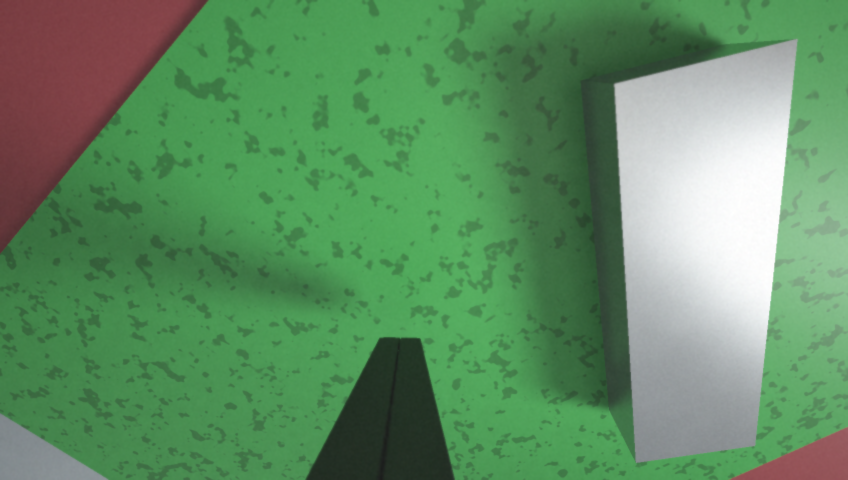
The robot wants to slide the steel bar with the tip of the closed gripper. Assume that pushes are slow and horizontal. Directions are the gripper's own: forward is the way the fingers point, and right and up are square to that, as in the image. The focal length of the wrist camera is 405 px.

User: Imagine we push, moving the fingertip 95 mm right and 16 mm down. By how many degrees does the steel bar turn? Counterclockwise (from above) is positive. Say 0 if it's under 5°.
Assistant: 20

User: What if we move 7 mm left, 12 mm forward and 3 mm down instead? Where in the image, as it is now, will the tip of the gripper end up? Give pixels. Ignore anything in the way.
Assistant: [384, 332]

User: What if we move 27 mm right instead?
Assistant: [480, 348]

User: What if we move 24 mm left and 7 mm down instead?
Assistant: [330, 363]
